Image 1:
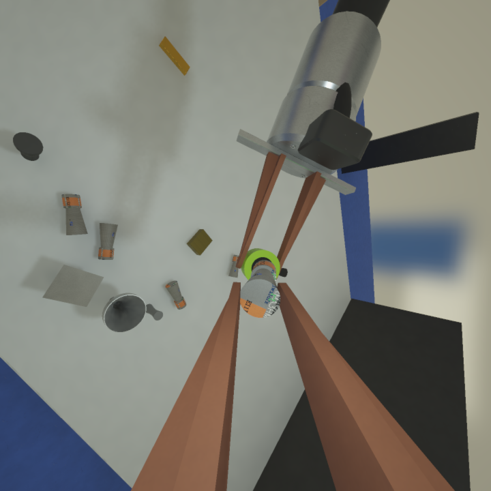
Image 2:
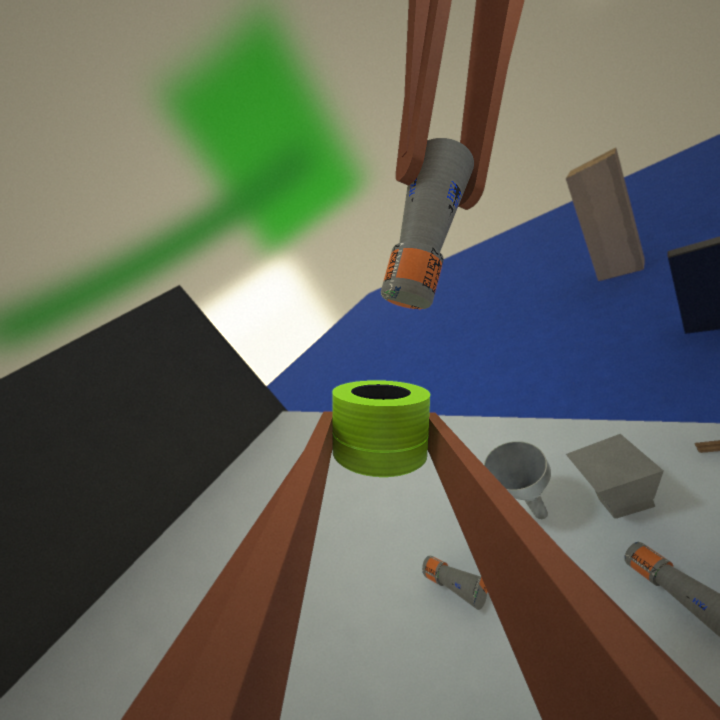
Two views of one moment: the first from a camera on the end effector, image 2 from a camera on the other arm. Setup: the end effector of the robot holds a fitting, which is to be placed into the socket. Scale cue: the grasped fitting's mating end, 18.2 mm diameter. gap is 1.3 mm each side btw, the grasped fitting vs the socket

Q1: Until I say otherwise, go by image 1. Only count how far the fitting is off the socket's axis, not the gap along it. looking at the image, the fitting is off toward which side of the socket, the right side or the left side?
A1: the left side

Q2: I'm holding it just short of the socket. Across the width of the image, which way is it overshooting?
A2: To the left.

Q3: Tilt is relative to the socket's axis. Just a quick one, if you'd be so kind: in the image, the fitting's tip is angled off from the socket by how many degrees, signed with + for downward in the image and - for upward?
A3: -6°

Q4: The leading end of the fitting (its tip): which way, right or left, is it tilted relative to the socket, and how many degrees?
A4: Right, 18°

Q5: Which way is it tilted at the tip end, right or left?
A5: right

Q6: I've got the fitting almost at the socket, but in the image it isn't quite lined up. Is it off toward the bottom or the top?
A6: top

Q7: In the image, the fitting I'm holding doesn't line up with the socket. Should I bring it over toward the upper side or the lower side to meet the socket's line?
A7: lower
